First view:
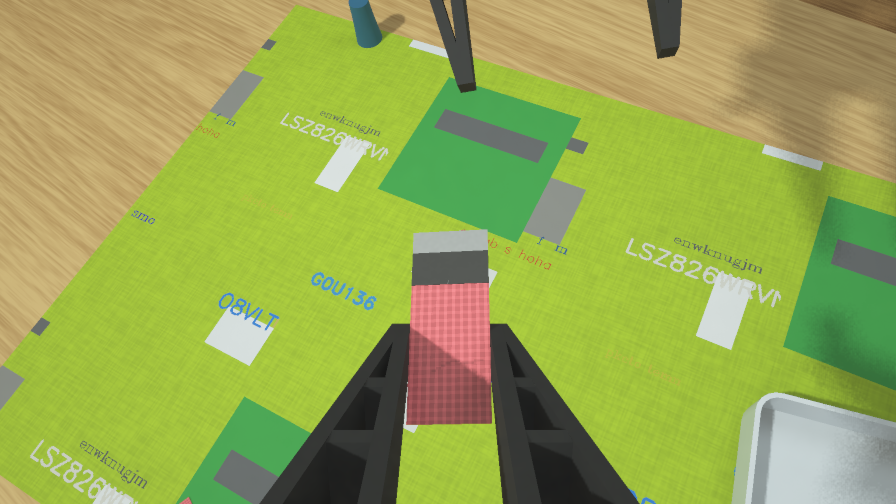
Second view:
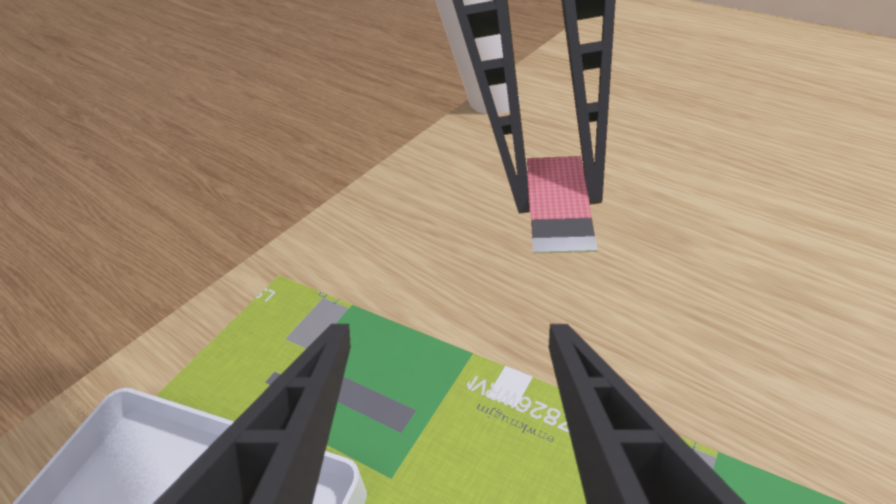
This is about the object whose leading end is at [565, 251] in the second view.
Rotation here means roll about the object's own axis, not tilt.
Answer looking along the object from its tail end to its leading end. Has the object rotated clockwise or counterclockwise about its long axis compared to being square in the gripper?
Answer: counterclockwise
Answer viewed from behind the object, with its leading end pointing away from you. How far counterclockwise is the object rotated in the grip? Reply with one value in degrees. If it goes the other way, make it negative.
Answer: 7
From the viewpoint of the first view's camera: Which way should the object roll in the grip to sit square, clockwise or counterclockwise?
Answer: clockwise
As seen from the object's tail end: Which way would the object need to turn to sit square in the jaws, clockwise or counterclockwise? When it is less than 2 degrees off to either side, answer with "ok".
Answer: clockwise
